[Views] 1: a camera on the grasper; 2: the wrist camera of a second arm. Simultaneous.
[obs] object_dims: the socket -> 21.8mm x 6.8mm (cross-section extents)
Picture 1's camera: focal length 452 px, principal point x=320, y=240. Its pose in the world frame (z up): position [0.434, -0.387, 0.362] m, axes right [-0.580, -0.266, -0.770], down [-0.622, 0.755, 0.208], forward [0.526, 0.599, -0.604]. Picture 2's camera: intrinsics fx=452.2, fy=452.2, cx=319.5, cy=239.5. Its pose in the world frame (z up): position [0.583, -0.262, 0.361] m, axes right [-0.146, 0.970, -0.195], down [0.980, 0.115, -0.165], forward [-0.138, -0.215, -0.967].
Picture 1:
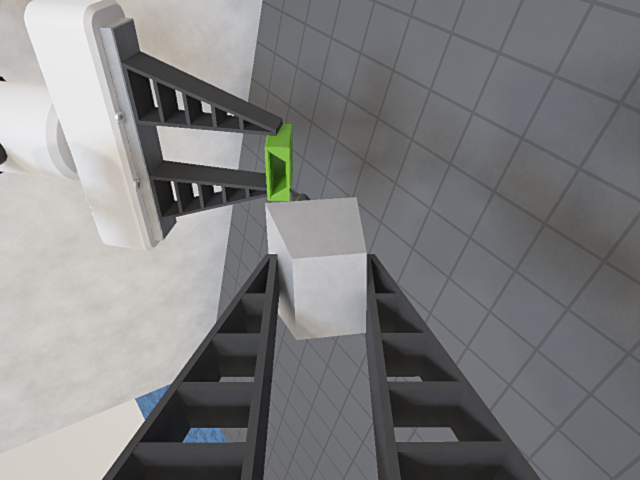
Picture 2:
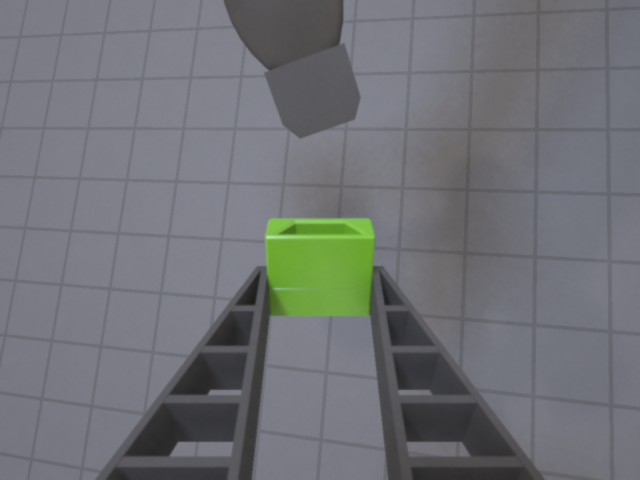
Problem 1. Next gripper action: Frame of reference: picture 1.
Swing the held fitting's back end 6 degrees left and 20 degrees to the far side, pivoting on its tip. Shift the held fitting 9 mm left and 1 mm to the near side. Then push it straight in.
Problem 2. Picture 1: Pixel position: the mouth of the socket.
x=278, y=175
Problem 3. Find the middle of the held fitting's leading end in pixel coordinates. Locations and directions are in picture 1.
x=296, y=208
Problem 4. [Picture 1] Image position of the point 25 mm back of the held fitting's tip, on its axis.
x=303, y=228
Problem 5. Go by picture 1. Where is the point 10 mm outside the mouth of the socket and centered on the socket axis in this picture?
x=276, y=187
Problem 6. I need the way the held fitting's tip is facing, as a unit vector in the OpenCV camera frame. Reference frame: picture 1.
[-0.15, -0.33, 0.93]
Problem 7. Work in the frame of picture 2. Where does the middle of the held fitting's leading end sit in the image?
x=327, y=128
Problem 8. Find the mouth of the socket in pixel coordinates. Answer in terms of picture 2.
x=320, y=227
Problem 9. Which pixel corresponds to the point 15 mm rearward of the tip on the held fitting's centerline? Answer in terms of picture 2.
x=306, y=65
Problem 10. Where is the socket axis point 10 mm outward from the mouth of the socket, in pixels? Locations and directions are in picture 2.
x=320, y=189
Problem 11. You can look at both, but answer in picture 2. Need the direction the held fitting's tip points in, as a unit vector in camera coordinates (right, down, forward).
[0.32, 0.89, 0.31]
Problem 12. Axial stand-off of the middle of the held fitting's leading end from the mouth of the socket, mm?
22 mm
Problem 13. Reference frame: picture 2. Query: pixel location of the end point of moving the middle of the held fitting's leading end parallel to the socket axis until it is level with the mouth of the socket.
x=326, y=212
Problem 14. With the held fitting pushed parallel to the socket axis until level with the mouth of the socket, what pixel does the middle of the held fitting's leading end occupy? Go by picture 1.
x=298, y=179
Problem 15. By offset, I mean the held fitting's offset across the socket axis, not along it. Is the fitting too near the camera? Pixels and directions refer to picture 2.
No
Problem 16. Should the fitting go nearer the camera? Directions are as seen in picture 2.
Yes
